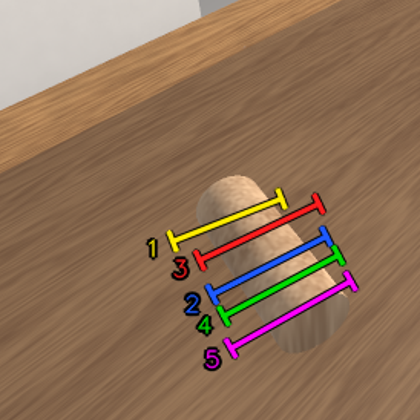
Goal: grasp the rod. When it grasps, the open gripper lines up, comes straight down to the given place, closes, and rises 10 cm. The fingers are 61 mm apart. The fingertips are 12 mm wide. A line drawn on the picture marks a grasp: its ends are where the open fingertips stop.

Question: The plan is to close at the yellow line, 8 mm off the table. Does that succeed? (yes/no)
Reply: yes
